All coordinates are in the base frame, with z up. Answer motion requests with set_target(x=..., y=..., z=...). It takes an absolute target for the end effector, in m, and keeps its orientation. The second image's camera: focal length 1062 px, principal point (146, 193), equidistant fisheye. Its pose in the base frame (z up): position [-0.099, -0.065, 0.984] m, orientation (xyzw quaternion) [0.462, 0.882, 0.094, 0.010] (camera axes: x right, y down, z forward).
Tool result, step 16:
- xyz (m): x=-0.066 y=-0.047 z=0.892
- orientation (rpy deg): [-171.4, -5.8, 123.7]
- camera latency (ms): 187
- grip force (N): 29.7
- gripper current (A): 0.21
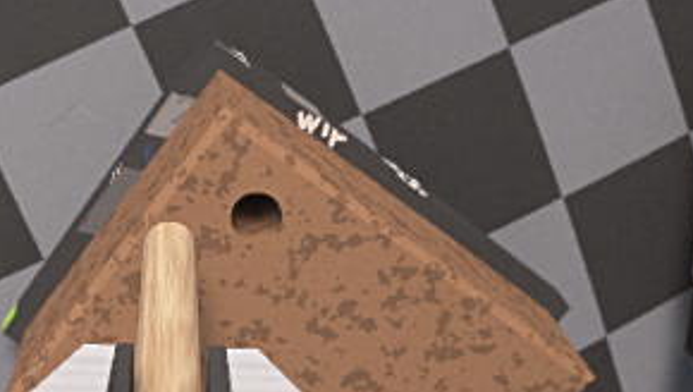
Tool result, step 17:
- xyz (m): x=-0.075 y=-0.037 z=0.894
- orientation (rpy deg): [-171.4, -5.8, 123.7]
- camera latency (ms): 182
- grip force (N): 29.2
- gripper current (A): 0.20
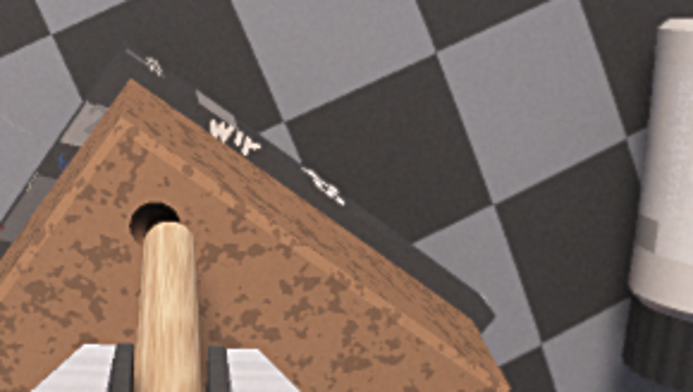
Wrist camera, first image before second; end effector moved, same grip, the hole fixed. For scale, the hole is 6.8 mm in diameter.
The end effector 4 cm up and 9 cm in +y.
set_target(x=-0.075, y=0.053, z=0.934)

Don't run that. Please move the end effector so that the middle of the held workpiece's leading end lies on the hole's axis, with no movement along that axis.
set_target(x=-0.074, y=-0.039, z=0.894)

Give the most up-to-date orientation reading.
[-171.4, -5.8, 123.7]

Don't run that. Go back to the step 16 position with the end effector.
set_target(x=-0.066, y=-0.047, z=0.892)
